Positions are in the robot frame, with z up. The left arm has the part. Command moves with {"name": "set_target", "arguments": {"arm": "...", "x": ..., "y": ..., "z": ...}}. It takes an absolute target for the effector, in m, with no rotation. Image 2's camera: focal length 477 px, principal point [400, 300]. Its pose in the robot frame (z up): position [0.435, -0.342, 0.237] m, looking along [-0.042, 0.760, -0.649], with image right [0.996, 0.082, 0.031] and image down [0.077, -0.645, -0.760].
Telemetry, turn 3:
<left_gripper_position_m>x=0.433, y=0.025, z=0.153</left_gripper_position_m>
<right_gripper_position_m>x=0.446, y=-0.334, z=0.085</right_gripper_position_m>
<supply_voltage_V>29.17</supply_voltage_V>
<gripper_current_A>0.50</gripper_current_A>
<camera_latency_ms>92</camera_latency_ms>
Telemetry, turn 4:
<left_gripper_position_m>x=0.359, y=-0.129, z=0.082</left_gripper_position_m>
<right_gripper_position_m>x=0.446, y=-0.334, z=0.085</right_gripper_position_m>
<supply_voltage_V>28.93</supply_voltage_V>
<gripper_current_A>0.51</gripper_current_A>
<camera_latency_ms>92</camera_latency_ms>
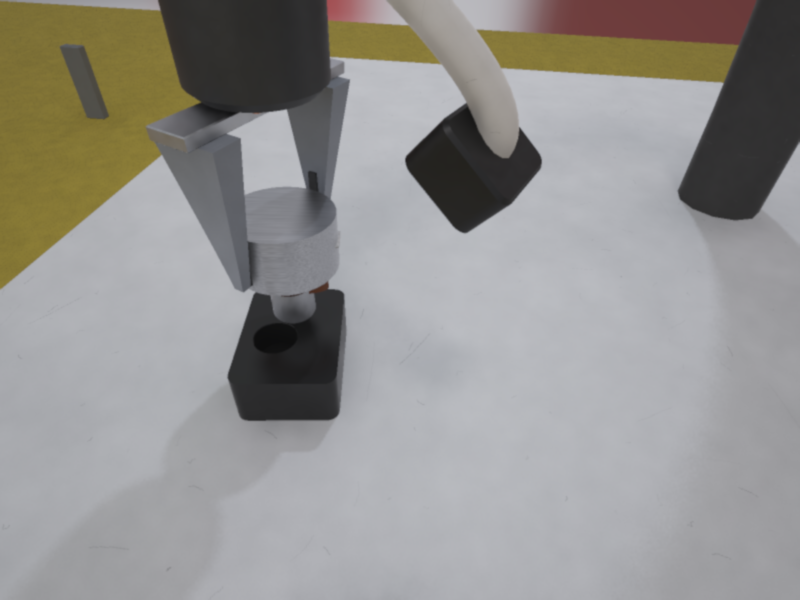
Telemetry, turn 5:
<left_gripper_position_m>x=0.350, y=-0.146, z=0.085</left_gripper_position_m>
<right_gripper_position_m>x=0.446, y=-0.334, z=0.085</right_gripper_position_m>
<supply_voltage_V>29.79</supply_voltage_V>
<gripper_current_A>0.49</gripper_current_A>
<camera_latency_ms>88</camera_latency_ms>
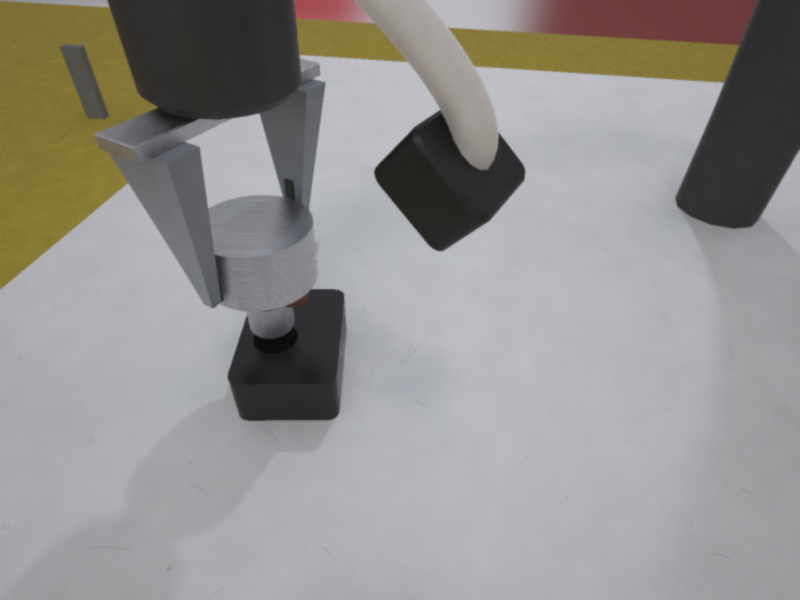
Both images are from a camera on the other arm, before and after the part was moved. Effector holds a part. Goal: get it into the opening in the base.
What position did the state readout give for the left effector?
x=0.350, y=-0.146, z=0.085
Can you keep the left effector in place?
{"name": "set_target", "arguments": {"arm": "left", "x": 0.350, "y": -0.146, "z": 0.085}}
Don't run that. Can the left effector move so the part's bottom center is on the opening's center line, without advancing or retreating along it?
{"name": "set_target", "arguments": {"arm": "left", "x": 0.350, "y": -0.146, "z": 0.085}}
